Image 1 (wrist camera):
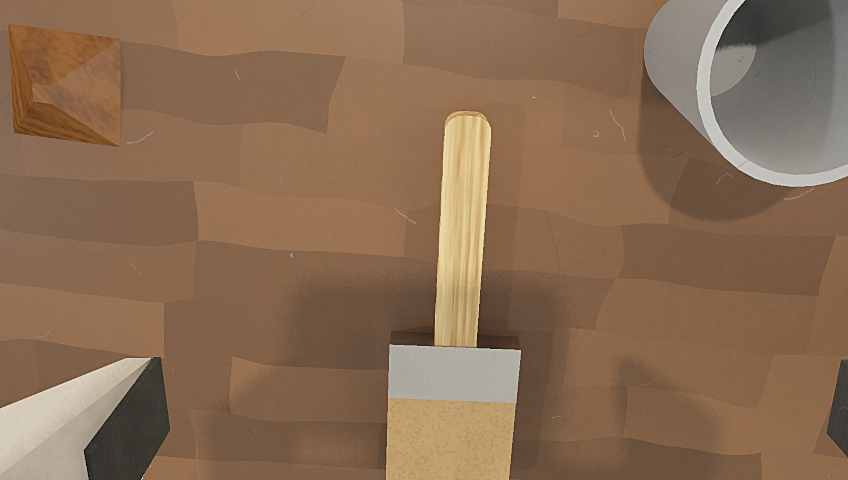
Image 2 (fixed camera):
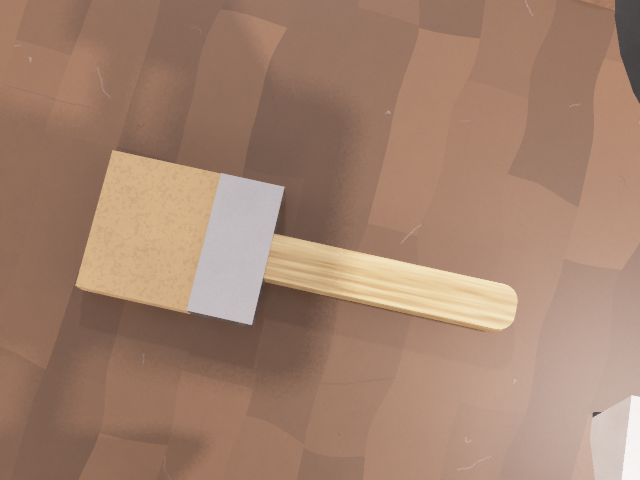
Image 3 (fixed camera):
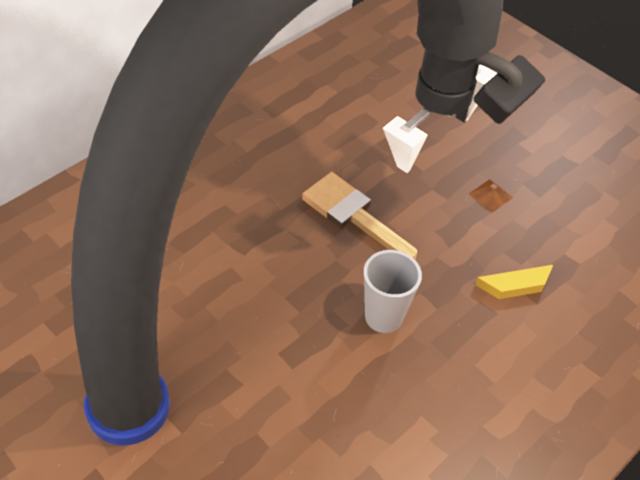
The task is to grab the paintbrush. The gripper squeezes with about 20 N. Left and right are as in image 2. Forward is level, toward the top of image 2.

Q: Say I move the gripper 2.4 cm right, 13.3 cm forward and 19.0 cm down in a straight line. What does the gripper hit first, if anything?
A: Nothing
